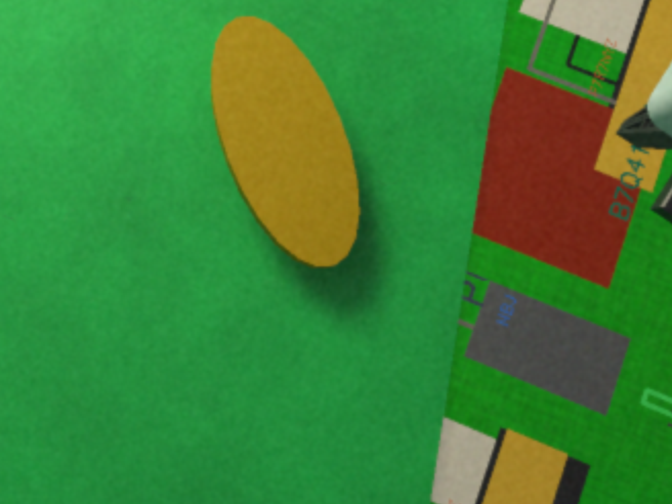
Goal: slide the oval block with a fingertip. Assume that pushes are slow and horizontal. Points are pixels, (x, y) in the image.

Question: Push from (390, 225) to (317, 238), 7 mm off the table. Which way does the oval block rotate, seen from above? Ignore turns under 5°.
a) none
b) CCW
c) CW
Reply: c
